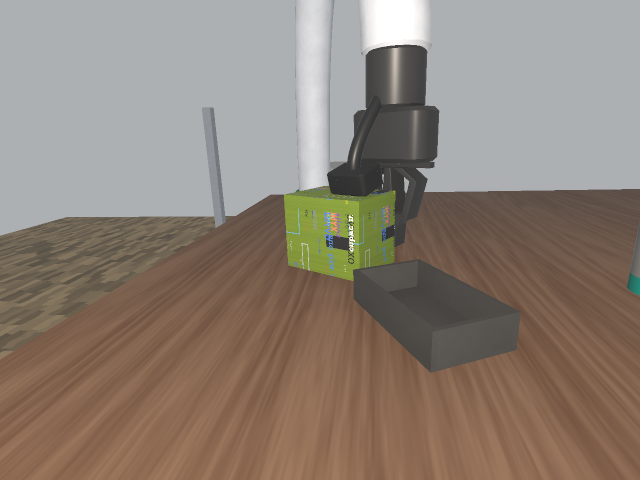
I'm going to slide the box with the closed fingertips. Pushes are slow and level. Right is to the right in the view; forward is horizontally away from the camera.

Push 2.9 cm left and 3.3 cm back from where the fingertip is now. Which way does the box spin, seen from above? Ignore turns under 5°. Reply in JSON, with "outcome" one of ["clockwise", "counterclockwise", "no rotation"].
{"outcome": "clockwise"}
